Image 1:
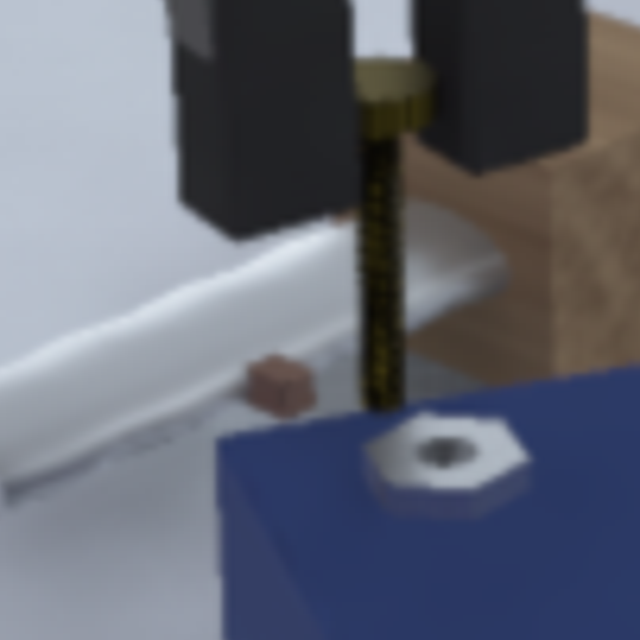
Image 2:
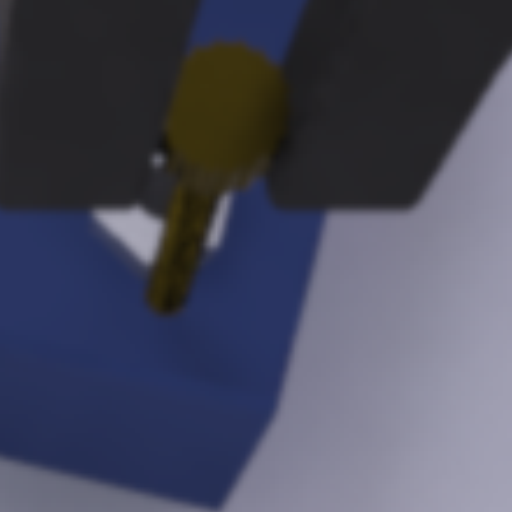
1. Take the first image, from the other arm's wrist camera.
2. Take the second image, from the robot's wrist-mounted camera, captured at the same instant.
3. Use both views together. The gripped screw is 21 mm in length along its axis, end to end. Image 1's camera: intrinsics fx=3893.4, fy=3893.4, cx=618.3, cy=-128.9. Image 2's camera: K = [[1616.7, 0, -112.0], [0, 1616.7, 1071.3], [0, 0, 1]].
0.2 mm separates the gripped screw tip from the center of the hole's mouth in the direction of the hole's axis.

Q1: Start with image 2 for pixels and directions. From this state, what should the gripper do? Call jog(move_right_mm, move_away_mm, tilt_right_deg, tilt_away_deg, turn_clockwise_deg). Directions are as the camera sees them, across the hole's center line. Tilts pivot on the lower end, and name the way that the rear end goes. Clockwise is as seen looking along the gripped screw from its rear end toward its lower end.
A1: jog(-2.2, 6.6, 1, 0, 0)
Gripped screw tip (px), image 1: (383, 404)
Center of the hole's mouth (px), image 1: (445, 451)
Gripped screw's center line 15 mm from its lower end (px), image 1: (379, 174)
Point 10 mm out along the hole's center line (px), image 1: (441, 296)
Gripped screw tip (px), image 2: (166, 296)
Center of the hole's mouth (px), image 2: (164, 192)
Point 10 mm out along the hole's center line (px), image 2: (191, 101)
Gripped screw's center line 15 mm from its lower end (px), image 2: (205, 169)
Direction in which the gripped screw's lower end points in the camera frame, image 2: [0.02, 0.00, 1.00]
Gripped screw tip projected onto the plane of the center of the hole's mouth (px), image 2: (165, 297)
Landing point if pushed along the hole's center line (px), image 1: (383, 407)
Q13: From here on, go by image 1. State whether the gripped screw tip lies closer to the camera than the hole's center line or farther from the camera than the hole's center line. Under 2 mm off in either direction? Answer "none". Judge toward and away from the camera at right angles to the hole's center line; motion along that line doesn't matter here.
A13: Farther
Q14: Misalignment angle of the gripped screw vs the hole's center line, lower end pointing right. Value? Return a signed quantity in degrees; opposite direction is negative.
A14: -1
